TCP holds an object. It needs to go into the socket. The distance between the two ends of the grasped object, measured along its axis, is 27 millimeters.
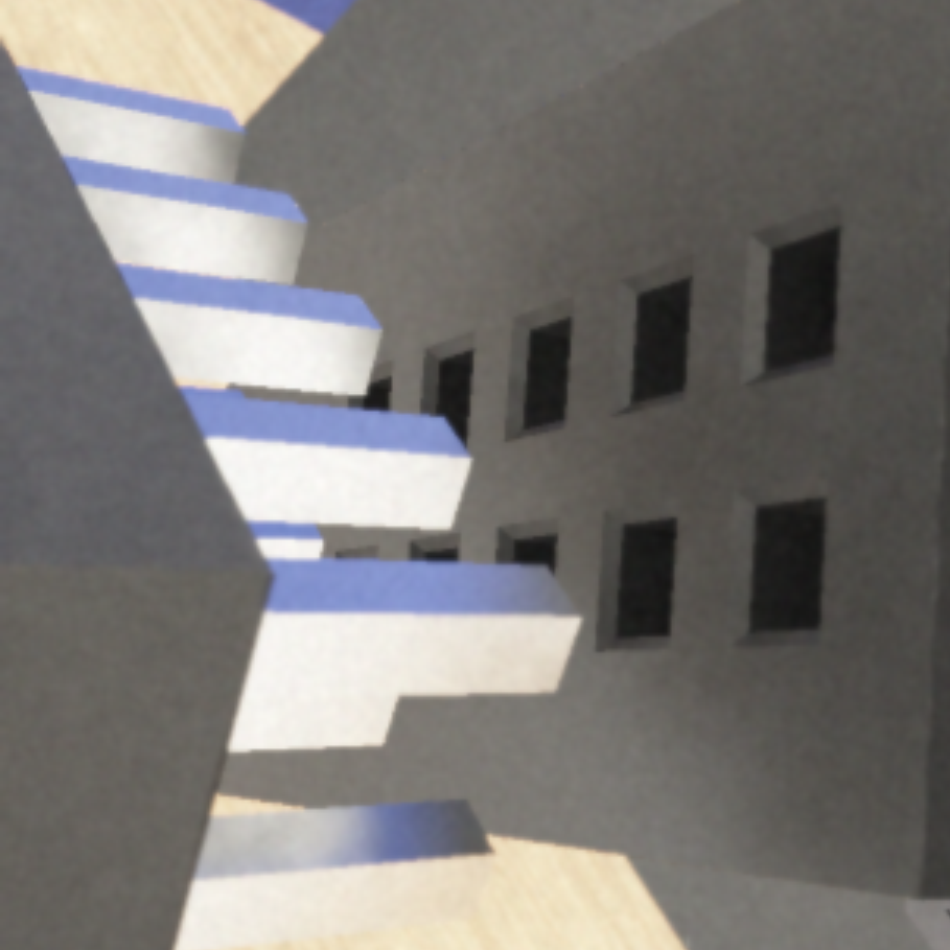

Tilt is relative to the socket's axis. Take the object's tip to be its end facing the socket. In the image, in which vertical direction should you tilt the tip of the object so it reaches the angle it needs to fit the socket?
Down
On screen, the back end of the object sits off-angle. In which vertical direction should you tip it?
Up
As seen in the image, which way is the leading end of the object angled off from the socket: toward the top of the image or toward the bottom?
top
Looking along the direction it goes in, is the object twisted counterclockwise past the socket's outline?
No.
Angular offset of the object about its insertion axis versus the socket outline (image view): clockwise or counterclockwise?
clockwise
